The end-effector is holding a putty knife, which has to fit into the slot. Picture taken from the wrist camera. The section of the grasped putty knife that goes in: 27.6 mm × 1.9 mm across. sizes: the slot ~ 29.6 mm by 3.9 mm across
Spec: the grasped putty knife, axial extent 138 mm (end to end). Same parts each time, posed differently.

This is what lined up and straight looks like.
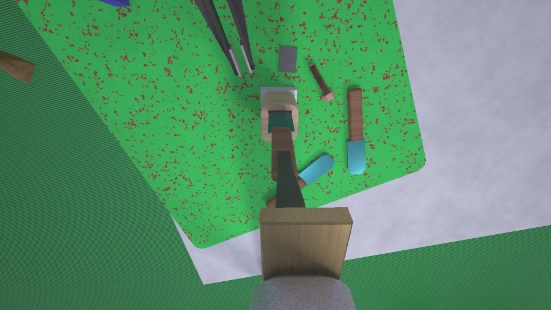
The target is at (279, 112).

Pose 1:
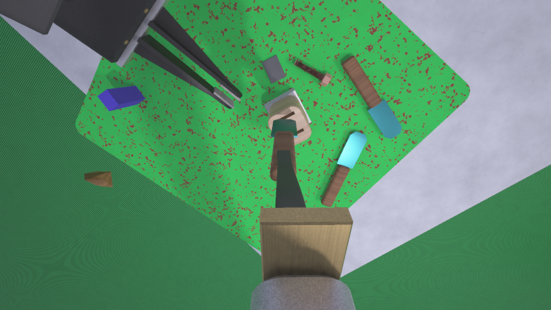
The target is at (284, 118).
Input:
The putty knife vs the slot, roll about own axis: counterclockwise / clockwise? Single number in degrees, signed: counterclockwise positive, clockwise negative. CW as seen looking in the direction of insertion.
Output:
-30
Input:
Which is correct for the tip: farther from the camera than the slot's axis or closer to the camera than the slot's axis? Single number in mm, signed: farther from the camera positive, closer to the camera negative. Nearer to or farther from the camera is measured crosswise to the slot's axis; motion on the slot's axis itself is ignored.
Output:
-2.3
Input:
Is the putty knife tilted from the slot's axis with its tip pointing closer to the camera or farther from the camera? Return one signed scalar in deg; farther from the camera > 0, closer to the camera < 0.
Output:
2
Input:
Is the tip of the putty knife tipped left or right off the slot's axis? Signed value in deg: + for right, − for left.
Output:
1
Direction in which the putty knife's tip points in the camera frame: [0.04, -0.44, 0.90]
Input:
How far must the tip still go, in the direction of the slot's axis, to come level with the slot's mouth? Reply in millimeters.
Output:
Can't tell exactly from this far: roughly 0 to 31 mm. A closer look would settle it.

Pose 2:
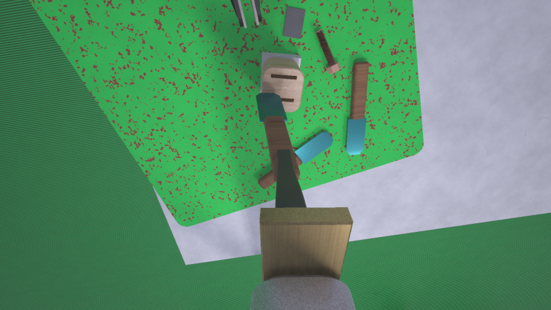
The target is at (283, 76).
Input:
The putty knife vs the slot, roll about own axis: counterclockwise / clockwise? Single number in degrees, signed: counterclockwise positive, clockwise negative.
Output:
2
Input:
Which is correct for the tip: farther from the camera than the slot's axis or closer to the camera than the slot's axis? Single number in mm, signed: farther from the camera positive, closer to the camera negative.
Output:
15.5
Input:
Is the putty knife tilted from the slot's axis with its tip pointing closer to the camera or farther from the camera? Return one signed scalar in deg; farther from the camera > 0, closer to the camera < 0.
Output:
-10
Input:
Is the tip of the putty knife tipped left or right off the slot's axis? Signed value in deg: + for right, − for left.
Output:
-4
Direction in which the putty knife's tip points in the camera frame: [-0.14, -0.66, 0.74]
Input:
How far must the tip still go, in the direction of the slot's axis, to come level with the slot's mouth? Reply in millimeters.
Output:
Can't tell exactly when looking along the axis: roughly 0 to 18 mm. A look from the side would help.
